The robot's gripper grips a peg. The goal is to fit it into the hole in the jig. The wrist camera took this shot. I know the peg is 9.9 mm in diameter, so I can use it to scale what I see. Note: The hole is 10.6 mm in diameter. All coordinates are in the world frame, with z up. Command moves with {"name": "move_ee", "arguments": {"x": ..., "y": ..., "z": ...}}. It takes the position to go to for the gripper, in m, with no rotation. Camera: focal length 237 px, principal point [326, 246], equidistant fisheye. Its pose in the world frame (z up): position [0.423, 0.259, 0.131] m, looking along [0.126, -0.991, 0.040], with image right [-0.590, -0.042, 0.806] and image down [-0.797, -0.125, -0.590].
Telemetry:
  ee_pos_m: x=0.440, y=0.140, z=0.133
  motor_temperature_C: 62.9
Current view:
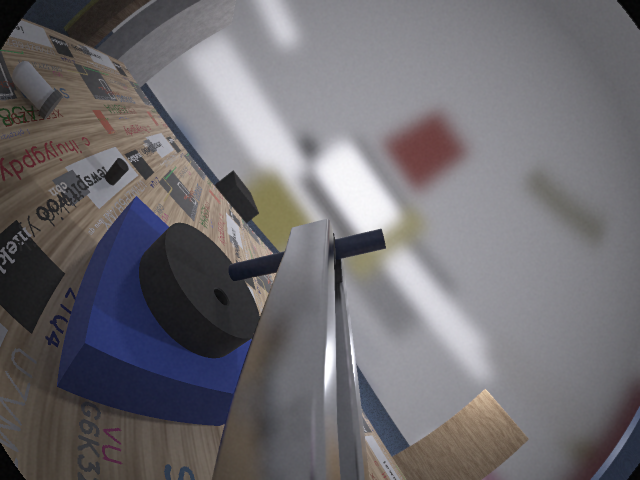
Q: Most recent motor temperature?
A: 62.9 C
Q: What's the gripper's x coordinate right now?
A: 0.440
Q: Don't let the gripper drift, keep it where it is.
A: {"name": "move_ee", "arguments": {"x": 0.440, "y": 0.140, "z": 0.133}}
